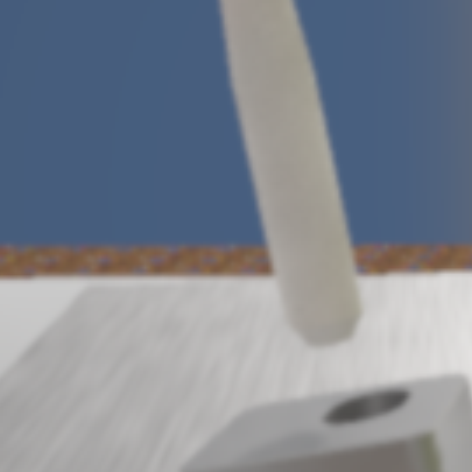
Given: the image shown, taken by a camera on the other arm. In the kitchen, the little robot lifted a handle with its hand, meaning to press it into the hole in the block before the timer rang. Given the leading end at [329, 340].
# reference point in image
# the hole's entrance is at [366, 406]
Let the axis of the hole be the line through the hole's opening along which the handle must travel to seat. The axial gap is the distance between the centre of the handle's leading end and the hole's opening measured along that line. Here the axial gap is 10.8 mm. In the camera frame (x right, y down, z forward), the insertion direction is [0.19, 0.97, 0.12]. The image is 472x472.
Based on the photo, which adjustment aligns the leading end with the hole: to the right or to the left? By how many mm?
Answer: 3.5 mm right
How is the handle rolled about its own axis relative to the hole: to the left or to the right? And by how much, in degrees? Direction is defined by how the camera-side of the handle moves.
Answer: 28° right
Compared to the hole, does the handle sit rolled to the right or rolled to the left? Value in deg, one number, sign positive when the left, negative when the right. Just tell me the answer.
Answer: -28
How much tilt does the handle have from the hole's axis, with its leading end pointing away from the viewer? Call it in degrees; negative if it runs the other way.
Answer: 0
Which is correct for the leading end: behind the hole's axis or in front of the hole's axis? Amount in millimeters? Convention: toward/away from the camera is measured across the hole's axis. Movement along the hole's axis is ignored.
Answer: Can't tell exactly from this view: probably between 2.0 mm in front and 9.0 mm behind. A closer look or another angle would help.
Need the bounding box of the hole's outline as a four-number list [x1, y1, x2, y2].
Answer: [322, 389, 410, 424]
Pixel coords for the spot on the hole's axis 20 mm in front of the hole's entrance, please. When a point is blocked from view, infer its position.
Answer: [340, 284]
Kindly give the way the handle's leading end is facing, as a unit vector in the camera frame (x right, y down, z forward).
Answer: [0.19, 0.97, 0.12]
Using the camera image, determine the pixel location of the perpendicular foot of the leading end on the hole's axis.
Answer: [352, 340]
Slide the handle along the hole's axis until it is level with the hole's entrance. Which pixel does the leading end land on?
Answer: [343, 405]
